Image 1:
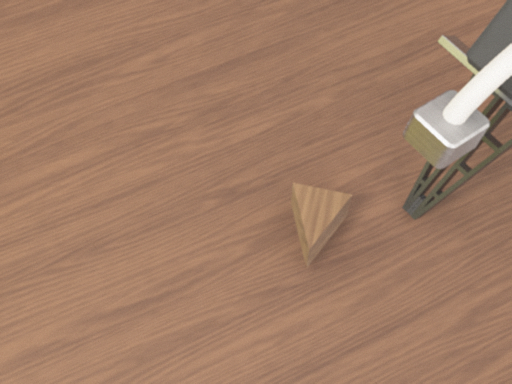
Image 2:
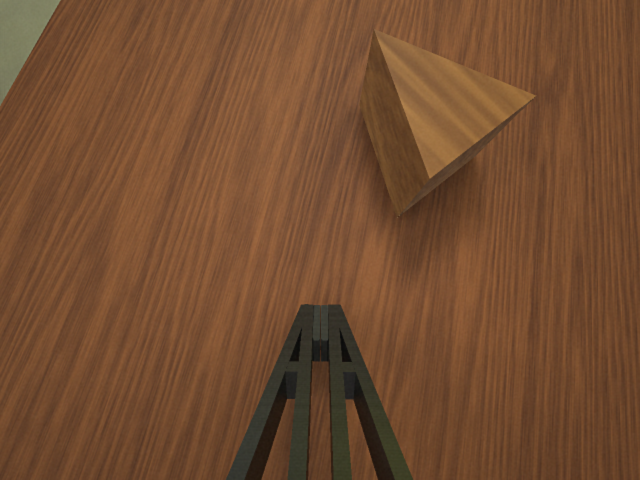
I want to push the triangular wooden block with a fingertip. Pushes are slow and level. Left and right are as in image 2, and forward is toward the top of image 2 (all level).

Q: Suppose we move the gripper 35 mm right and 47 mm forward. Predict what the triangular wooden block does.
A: It slides, and turns counterclockwise by about 15° (seen from above).
